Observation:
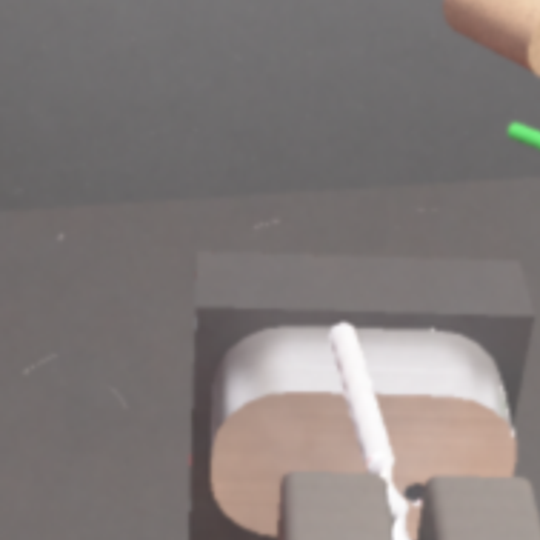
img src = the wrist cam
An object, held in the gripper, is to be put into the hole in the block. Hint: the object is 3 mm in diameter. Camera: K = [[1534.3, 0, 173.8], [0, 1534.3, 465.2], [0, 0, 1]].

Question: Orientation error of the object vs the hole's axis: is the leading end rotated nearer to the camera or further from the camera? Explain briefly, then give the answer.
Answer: Leading end at (341, 333)
30 mm back along its center line: (391, 503)
If it were straight, that would be at (359, 502)
The difference has a component of 6.0 px further from the camera
At about 7.62 px/mm, that's 6.0 / 7.62 = 0.8 mm
Its back end leans asin(0.8 / 30) = 2° that way, so its leading end points nearer to the camera
=> Nearer

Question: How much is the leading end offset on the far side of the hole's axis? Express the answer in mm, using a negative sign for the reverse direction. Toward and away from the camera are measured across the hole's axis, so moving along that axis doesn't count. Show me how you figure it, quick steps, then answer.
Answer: Leading end at (341, 333), hole at (416, 493)
Gap along the axis ≈ 8.0 mm
Pushed straight in, it lands at (337, 296)
Its miss has a component of 205.8 px nearer to the camera
Scale that way ≈ 6.4 px/mm
Offset = 205.8 / 6.4 = 32.2 mm
=> -32.2

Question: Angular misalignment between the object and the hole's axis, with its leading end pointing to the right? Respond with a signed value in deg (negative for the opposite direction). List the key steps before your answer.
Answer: Leading end at (341, 333)
30 mm back along its center line: (391, 503)
If it were straight, that would be at (359, 502)
The difference has a component of 31.1 px to the right
At about 10.11 px/mm, that's 31.1 / 10.11 = 3.1 mm
Its back end leans asin(3.1 / 30) = 6° that way, so its leading end points to the left
=> -6

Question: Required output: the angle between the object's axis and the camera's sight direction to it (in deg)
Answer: 36

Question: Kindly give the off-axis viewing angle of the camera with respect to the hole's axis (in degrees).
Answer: 40

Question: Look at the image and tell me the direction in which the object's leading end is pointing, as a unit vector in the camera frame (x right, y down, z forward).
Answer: [-0.08, -0.63, 0.77]

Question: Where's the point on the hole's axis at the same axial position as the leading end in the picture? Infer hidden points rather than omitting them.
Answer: (422, 533)

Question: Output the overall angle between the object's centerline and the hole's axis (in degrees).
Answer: 6
